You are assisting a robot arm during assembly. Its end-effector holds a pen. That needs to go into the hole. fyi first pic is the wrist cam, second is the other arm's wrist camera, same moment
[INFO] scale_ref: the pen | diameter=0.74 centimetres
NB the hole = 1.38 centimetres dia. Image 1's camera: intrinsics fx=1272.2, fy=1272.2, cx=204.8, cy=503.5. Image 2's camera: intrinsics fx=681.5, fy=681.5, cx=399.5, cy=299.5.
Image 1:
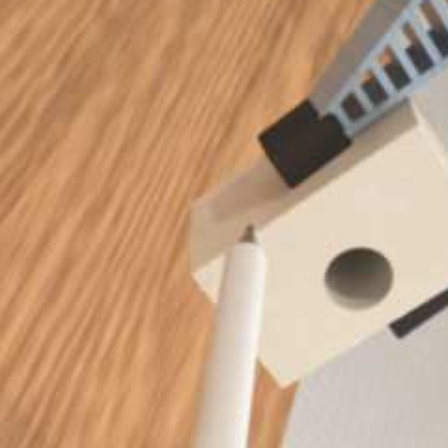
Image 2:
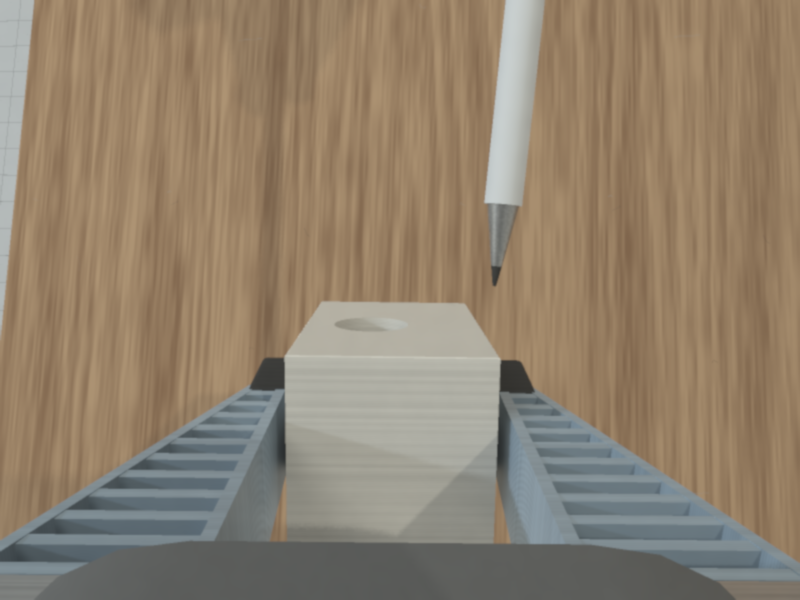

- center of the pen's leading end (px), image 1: [250, 226]
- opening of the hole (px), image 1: [358, 279]
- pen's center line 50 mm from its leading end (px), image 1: [232, 350]
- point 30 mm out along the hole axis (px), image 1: [375, 354]
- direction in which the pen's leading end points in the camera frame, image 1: [0.08, -0.56, 0.82]
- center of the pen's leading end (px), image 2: [494, 286]
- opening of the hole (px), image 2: [371, 324]
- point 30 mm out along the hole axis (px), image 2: [372, 160]
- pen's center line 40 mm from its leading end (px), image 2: [516, 81]
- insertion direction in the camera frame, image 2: [-0.01, 0.99, 0.15]
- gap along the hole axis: 6.2 mm
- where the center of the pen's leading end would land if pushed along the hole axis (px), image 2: [493, 316]
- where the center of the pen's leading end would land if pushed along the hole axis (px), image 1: [249, 213]

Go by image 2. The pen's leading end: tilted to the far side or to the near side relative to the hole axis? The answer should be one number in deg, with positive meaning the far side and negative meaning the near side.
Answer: -3

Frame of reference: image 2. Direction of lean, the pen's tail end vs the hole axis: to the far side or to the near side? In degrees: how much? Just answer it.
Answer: far side, 3°

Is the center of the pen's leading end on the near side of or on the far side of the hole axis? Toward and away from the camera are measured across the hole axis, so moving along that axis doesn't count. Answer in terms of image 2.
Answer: far side

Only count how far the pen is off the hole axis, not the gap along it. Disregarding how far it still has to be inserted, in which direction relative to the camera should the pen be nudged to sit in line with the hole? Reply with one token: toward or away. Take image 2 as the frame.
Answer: toward

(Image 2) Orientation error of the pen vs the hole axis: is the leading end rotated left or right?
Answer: left
